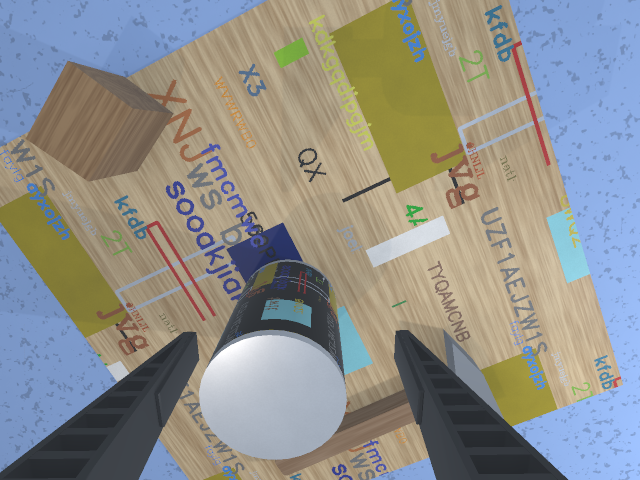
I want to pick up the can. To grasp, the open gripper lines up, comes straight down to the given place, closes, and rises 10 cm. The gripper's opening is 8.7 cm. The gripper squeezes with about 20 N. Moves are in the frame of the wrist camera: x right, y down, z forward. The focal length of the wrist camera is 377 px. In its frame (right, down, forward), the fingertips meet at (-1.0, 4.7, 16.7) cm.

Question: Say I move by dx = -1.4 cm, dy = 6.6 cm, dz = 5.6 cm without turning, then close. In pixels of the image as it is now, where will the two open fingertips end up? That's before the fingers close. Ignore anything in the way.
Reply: (205, 430) and (353, 428)

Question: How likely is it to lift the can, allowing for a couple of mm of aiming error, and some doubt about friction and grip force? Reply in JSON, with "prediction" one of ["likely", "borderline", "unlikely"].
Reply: {"prediction": "unlikely"}
